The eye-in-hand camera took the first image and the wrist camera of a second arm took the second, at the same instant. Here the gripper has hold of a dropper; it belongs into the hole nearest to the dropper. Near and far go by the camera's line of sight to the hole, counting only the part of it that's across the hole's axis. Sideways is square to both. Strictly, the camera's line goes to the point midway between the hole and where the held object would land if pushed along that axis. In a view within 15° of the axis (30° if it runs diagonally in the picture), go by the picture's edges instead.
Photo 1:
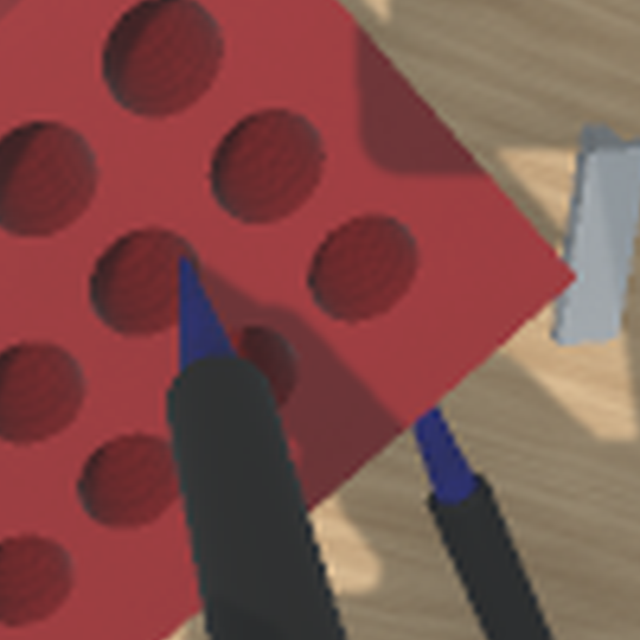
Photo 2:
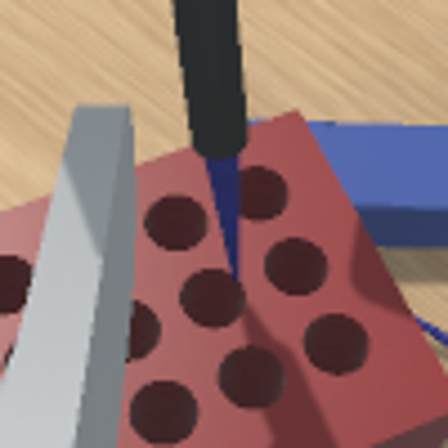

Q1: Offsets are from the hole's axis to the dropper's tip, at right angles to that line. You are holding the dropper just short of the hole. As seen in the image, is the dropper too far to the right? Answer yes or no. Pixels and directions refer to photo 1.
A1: Yes
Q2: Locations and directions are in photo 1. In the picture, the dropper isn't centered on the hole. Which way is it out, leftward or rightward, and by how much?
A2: Rightward, 4 mm
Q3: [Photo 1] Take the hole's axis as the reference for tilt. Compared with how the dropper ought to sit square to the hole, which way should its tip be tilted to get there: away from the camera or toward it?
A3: Toward it
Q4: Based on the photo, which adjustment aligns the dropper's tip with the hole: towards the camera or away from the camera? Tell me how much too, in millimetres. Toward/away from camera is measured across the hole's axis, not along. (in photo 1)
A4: Away, 1 mm
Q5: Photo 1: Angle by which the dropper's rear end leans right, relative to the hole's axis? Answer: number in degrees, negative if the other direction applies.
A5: -6
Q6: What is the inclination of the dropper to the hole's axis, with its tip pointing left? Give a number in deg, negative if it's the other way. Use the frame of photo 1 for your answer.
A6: -6
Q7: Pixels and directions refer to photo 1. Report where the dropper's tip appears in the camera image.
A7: (184, 263)
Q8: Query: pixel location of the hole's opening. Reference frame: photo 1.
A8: (145, 283)
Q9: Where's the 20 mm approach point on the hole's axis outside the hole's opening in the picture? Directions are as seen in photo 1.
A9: (199, 376)
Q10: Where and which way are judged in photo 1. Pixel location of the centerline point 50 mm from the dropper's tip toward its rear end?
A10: (235, 471)
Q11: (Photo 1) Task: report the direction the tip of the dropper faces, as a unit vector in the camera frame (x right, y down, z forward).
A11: [0.01, -0.52, 0.85]
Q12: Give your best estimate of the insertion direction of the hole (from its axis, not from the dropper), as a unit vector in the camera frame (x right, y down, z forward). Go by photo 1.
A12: [-0.18, -0.60, 0.78]
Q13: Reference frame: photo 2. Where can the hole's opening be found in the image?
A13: (213, 297)
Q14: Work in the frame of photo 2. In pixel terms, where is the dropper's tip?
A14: (236, 280)
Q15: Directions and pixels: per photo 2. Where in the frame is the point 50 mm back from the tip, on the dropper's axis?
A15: (212, 75)
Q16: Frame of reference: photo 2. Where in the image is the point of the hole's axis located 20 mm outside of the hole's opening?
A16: (220, 243)
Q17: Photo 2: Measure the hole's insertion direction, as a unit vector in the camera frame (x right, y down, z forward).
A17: [-0.07, 0.52, 0.85]
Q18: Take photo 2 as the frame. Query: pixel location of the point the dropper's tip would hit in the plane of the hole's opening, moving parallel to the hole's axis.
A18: (235, 288)
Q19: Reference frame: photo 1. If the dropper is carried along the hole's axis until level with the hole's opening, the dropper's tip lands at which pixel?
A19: (176, 250)
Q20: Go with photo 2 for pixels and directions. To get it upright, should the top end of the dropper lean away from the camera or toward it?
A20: toward
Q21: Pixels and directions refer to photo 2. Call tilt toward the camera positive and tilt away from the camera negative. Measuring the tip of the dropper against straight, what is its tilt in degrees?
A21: +9°
